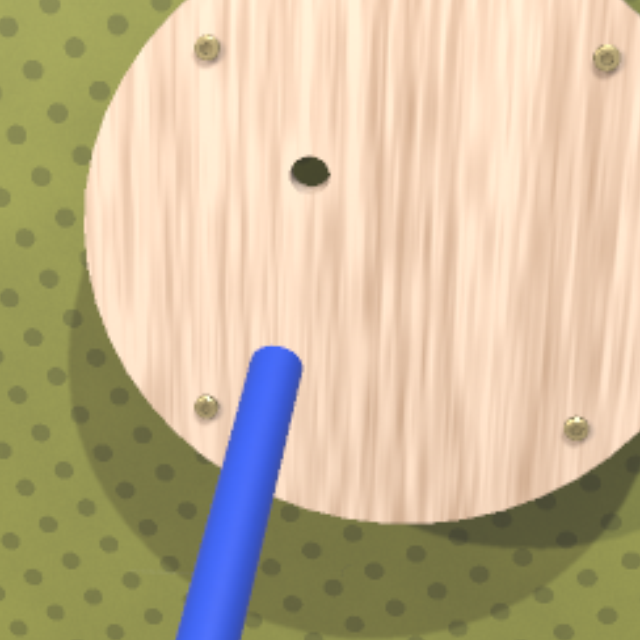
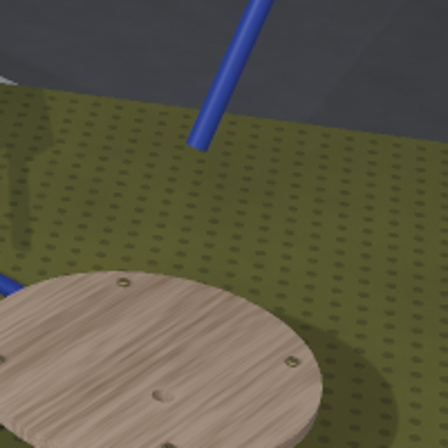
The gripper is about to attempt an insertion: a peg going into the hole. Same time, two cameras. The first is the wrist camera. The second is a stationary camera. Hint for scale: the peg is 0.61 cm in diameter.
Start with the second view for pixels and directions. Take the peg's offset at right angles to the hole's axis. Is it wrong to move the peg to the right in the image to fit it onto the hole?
No

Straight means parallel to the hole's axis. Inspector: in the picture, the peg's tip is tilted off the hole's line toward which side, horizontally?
Left

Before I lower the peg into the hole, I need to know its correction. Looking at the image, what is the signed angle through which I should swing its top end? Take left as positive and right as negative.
14°

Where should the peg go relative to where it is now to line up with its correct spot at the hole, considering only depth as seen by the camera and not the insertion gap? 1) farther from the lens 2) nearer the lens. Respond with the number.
1

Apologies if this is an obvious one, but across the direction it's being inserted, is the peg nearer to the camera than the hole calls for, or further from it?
nearer

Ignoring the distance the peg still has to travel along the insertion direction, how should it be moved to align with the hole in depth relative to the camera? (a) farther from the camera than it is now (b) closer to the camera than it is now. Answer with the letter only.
a

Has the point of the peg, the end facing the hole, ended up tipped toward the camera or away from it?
Toward the camera

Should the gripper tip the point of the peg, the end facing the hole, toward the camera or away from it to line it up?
Away from it

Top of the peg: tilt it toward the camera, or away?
Toward
